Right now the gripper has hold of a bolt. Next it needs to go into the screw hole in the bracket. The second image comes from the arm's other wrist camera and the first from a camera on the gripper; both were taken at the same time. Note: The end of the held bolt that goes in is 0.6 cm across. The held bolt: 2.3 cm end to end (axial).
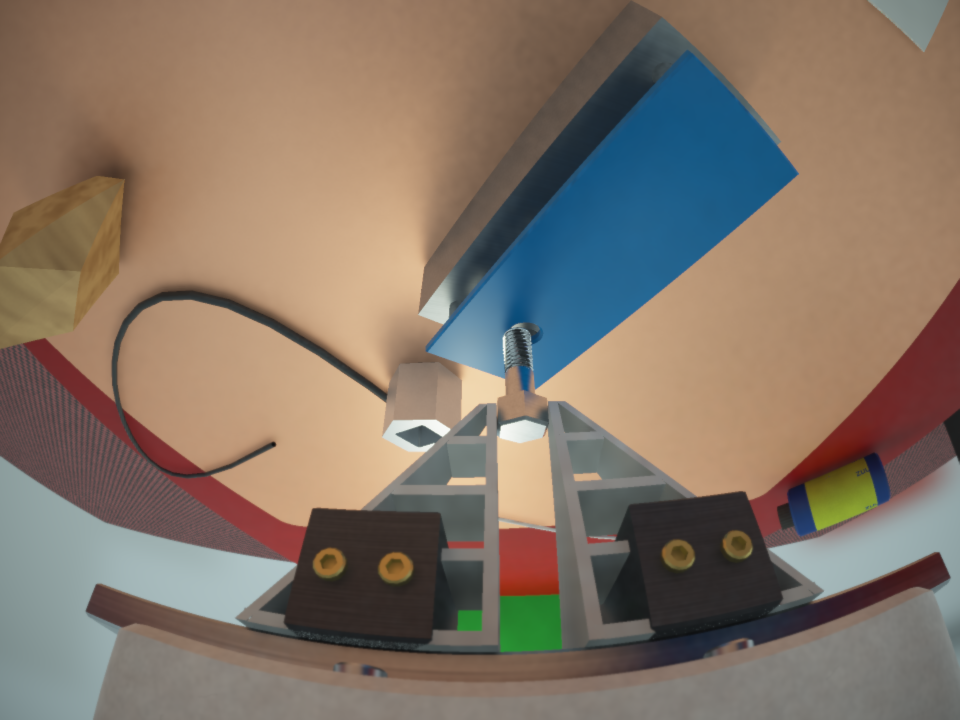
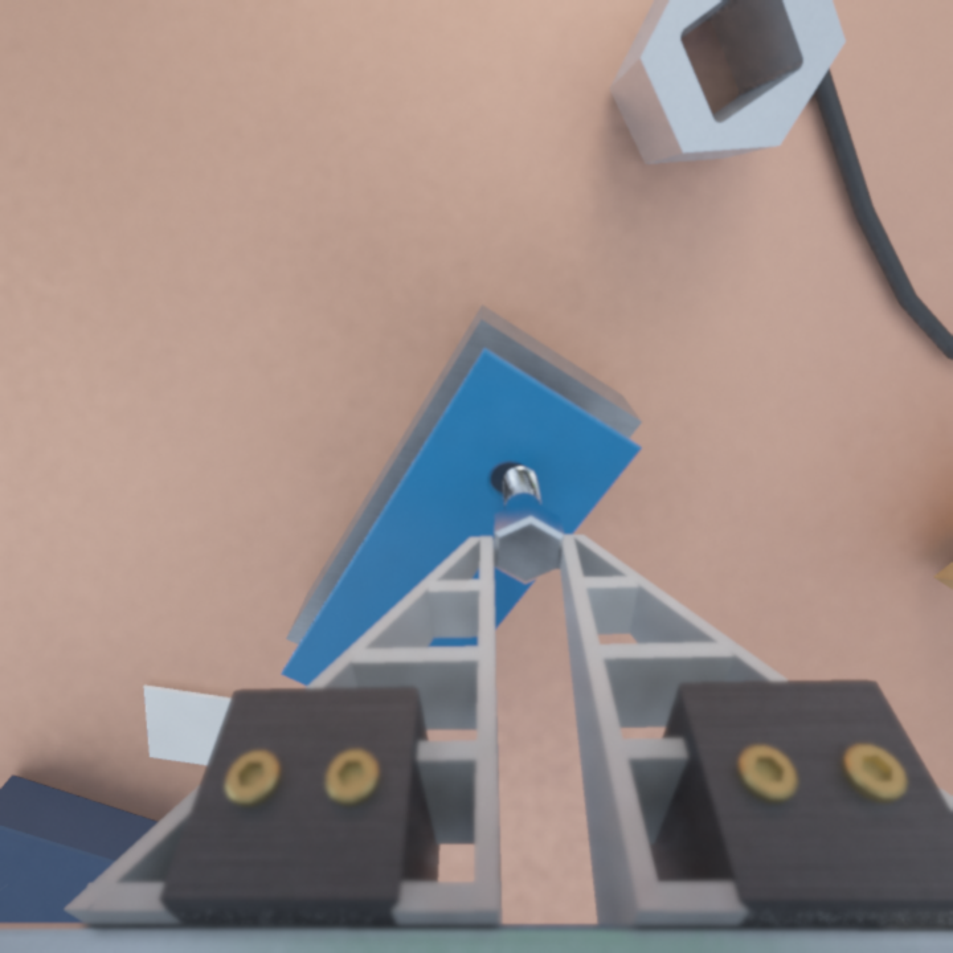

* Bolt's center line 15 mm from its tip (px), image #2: x=524, y=524
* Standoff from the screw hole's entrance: 0 mm
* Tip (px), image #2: x=519, y=481
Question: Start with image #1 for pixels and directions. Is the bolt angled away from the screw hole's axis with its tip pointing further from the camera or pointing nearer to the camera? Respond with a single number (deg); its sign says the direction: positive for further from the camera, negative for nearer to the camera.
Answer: 0
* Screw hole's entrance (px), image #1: x=525, y=334
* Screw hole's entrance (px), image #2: x=509, y=481
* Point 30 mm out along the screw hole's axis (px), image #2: x=517, y=582
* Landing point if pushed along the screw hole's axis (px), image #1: x=516, y=334
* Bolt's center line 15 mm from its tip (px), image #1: x=520, y=395
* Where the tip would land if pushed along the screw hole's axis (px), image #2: x=519, y=481
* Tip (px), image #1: x=516, y=335
